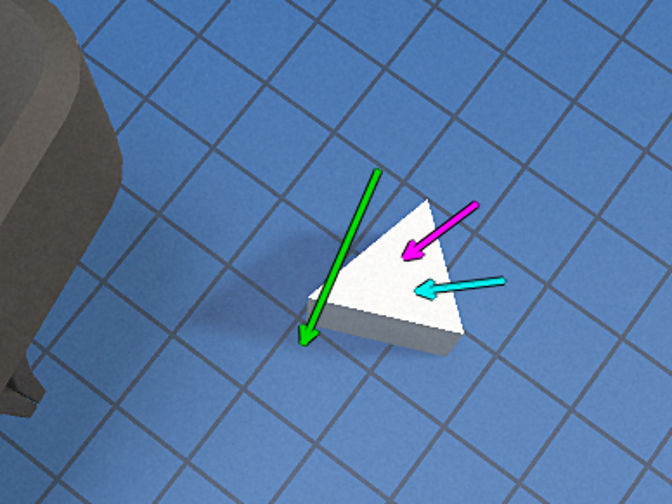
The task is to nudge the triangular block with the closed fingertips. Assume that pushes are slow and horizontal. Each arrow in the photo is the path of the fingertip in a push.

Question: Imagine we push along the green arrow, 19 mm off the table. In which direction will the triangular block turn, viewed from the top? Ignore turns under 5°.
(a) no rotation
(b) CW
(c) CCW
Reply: c
